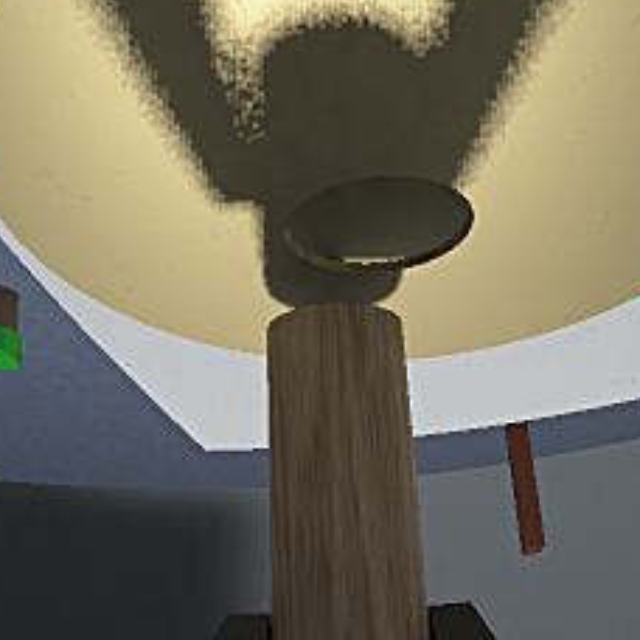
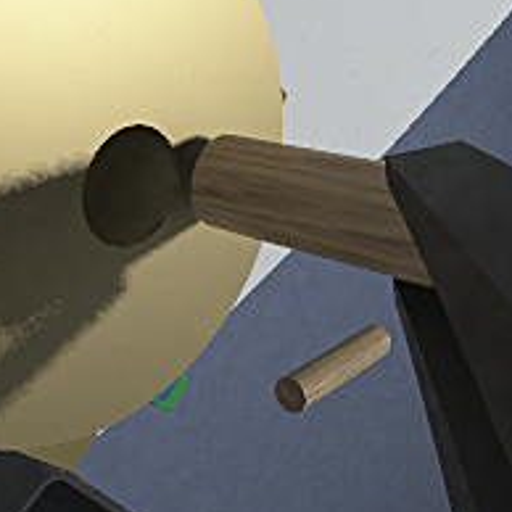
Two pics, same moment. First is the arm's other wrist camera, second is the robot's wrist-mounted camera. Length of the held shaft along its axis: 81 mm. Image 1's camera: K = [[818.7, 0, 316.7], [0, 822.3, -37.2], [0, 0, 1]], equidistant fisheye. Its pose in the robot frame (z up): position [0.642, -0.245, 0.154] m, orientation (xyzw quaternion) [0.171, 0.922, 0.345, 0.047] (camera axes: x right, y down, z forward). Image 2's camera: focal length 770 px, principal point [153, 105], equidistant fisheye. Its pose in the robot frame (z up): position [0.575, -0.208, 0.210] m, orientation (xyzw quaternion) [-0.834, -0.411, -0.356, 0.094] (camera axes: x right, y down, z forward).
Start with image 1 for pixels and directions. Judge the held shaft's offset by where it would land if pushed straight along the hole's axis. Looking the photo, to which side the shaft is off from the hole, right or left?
Left
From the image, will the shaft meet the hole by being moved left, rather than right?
No
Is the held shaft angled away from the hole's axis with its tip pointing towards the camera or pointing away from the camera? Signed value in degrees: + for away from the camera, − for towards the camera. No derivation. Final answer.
-3
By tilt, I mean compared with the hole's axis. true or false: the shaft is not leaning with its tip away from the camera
true
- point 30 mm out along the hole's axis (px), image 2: [244, 222]
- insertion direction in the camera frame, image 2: [-0.67, -0.14, 0.73]
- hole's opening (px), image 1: [379, 229]
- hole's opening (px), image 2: [132, 187]
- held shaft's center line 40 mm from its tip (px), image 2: [387, 218]
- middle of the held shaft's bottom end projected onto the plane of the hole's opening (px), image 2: [203, 175]
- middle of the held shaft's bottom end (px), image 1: [334, 328]
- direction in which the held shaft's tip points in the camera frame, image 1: [-0.04, -0.68, 0.73]
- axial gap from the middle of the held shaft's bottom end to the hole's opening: 5.9 mm
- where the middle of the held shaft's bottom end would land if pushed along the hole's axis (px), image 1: [333, 294]
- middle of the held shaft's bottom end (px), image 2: [222, 180]
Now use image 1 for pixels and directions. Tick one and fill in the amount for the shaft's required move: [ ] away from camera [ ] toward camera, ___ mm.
Toward camera, 19.1 mm
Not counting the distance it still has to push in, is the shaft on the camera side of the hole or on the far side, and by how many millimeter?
On the far side, 19.1 mm.
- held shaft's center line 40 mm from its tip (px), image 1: [348, 592]
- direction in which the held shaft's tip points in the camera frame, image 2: [-0.70, -0.12, 0.70]
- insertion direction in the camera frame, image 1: [-0.03, -0.65, 0.76]
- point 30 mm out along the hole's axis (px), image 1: [398, 442]
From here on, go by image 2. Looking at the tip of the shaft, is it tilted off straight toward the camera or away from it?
Toward
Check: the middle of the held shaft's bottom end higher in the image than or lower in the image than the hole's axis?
higher
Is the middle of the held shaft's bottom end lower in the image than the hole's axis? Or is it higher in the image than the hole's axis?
higher
